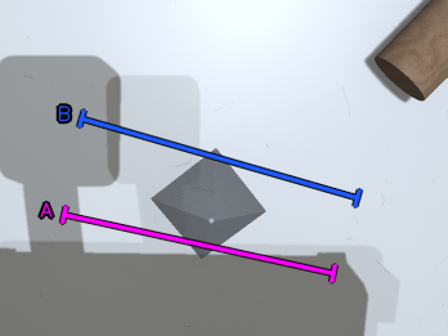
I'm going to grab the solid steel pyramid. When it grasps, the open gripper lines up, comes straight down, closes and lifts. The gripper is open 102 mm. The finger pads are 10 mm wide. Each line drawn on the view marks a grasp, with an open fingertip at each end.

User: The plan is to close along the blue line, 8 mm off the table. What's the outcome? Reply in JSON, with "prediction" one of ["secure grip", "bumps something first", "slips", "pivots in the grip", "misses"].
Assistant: {"prediction": "misses"}
